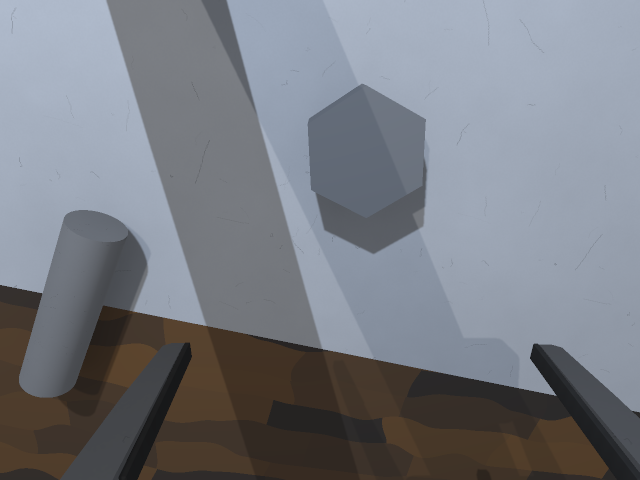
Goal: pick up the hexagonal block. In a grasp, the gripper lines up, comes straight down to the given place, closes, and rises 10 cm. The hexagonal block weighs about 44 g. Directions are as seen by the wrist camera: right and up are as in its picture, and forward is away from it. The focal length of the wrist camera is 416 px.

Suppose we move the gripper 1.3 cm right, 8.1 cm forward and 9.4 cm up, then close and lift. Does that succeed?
No.

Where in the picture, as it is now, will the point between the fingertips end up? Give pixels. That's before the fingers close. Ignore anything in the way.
(371, 84)

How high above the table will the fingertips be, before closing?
1.3 cm

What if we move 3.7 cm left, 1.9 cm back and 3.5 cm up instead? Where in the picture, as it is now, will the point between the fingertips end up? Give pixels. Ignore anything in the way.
(179, 195)

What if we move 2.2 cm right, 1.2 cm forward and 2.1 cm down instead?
(439, 415)

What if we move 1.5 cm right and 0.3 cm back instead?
(426, 353)

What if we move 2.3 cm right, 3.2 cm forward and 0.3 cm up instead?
(423, 314)
